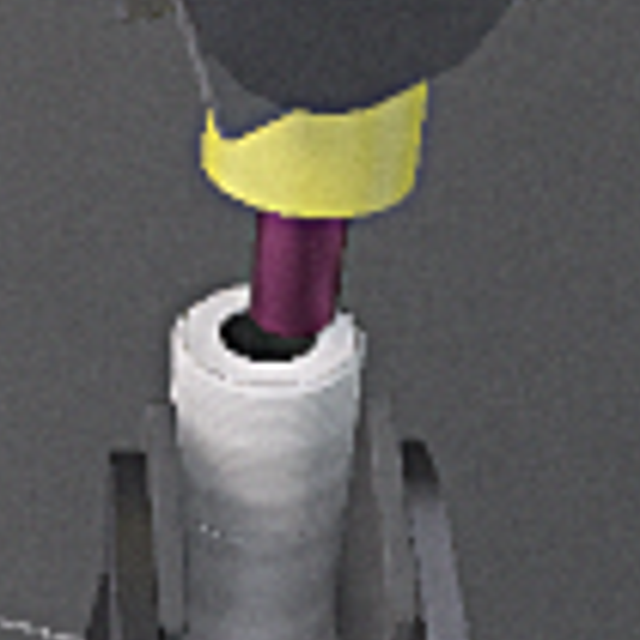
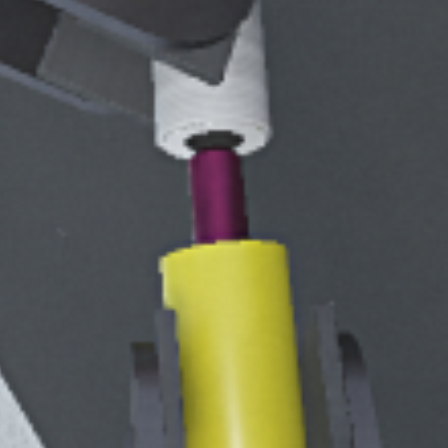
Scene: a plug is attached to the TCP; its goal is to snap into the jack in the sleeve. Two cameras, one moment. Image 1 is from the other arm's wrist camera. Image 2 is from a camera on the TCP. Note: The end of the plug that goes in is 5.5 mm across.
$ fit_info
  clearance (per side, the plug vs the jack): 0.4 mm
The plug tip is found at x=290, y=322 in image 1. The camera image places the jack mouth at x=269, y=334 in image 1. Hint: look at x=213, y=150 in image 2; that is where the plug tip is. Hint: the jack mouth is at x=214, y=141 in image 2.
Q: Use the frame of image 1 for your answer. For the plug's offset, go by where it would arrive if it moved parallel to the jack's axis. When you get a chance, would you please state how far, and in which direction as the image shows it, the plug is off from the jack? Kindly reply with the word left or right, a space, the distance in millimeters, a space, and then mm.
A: right 1 mm

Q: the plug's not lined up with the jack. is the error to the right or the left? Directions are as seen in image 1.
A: to the right

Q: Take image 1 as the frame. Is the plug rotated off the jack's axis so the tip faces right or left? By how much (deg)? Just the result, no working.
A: Left, 2°

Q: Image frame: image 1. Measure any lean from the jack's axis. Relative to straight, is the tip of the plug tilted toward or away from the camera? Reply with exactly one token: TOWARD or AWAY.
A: TOWARD
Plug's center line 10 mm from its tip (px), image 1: x=307, y=180
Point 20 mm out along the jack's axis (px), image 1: x=287, y=47
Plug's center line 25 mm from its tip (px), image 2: x=236, y=395
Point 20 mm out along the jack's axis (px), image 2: x=226, y=334
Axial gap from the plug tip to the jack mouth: 1 mm
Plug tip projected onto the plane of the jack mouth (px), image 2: x=213, y=146
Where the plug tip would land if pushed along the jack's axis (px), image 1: x=290, y=329
